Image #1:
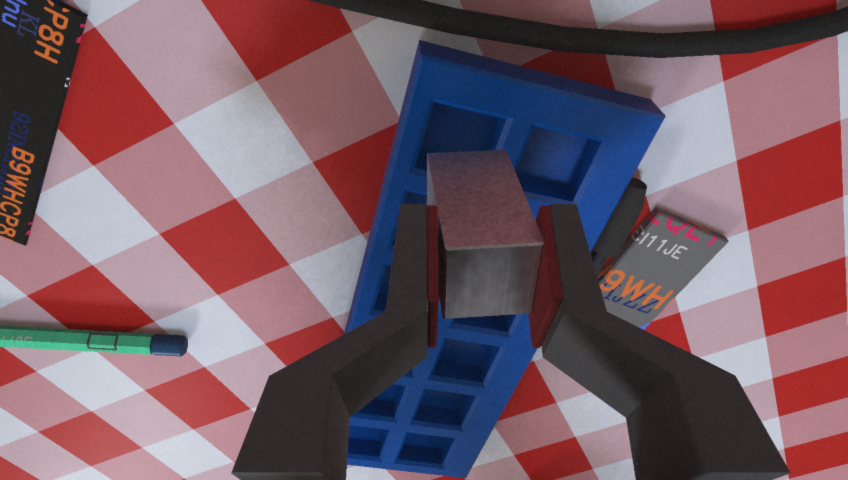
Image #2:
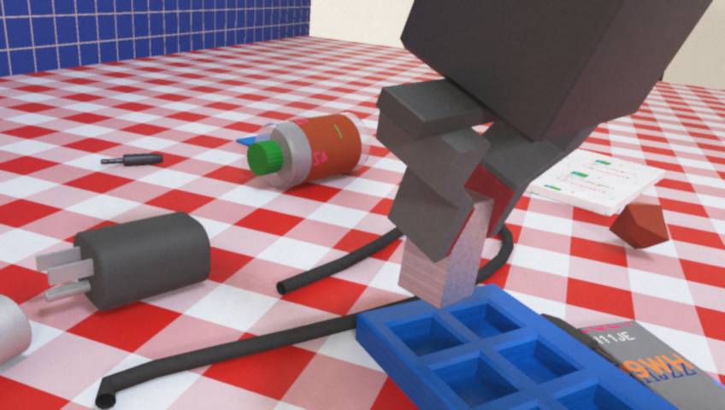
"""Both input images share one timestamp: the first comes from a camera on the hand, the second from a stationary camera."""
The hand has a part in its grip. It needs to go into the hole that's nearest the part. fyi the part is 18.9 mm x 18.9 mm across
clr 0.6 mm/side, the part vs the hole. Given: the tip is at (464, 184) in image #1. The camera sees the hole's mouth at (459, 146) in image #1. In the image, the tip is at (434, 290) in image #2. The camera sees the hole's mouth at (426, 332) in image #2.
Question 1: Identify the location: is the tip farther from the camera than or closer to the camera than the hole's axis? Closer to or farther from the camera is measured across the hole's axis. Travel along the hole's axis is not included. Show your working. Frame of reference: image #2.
Image #2: tip at (434, 290), hole at (426, 332)
Image #1: tip at (464, 184), hole at (459, 146)
Let g be the gap along the axis, d the offset away from image #2's camera, and s the offset to the right in image #2
s ≈ 0.8 mm
In image #2 it looks 14.6 mm out along the axis: 0.85 g + 0.53 d = 14.6
In image #1 it looks -0.5 mm across the axis (right is positive): 0.92 d + 0.4 s = -0.5
Solving: g = 17.7 mm, d = -0.9 mm
Answer: Closer
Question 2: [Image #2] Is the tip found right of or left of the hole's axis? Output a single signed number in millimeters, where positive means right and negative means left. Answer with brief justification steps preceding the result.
Tip at (434, 290), hole at (426, 332)
Gap along the axis ≈ 17.8 mm
Pushed straight in, it lands at (428, 334)
Its miss has a component of 2.2 px right
Scale that way ≈ 2.79 px/mm
Offset = 2.2 / 2.79 = 0.8 mm
Answer: 0.8
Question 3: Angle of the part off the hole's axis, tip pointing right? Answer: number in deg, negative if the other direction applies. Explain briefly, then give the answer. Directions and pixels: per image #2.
Tip at (434, 290)
10 mm back along its center line: (440, 265)
If it were straight, that would be at (438, 265)
The difference has a component of 1.4 px right
At about 2.93 px/mm, that's 1.4 / 2.93 = 0.5 mm
Its tail end leans asin(0.5 / 10) = 3° that way, so its tip points left
Answer: -3
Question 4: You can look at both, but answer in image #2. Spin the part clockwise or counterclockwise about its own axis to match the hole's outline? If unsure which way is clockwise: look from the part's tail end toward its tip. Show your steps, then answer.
Across its tip, its midline runs from (415, 280) to (455, 302)
Matched to the hole, that would run from (420, 279) to (450, 303)
So it's rolled about 15° counterclockwise
Answer: Clockwise
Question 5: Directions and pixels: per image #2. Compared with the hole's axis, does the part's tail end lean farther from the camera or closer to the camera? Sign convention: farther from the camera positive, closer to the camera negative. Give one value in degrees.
2
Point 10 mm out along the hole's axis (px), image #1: (463, 164)
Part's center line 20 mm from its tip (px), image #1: (477, 233)
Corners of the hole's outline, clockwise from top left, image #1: (434, 104), (507, 121), (483, 184), (414, 170)
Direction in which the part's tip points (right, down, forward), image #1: [-0.09, -0.61, 0.78]
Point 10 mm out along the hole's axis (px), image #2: (429, 308)
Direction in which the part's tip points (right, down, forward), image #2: [-0.14, 0.93, 0.34]
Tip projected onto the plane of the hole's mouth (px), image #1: (458, 150)
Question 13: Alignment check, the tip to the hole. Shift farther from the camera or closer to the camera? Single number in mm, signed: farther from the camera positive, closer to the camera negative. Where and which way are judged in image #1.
-1.1
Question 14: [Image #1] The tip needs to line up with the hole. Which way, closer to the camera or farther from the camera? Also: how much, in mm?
1.1 mm closer
